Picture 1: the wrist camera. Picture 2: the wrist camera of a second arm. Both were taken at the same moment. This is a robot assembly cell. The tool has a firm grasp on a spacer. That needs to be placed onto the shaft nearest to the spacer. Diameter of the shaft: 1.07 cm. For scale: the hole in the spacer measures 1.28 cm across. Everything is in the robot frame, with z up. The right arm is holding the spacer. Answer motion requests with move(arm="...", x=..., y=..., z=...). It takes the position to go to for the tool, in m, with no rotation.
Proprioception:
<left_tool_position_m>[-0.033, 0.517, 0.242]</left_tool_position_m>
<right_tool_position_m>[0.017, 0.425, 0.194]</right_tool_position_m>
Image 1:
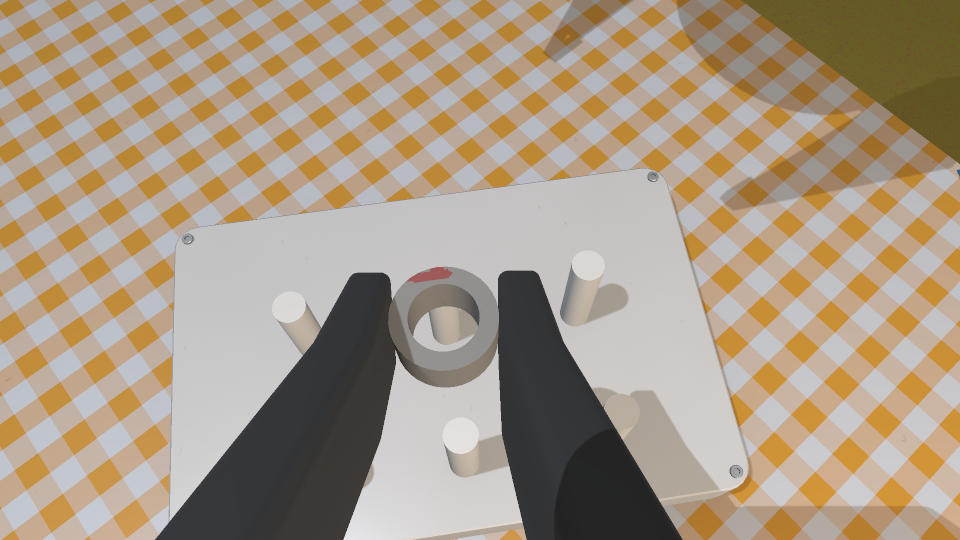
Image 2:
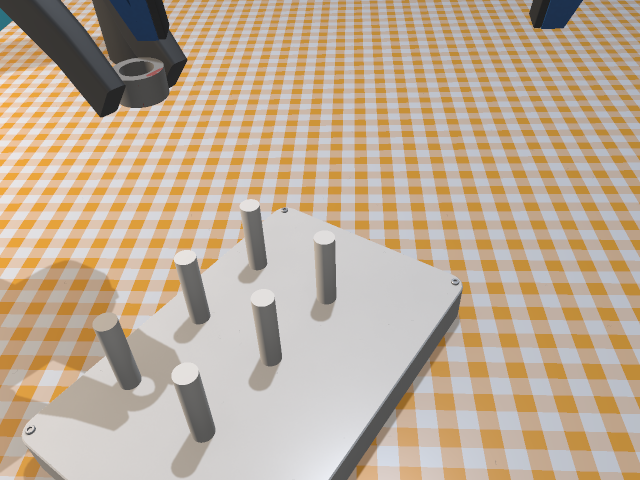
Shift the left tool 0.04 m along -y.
move(arm="left", x=-0.033, y=0.477, z=0.242)

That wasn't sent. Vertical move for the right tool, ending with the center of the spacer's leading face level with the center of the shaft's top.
move(arm="right", x=0.017, y=0.425, z=0.109)
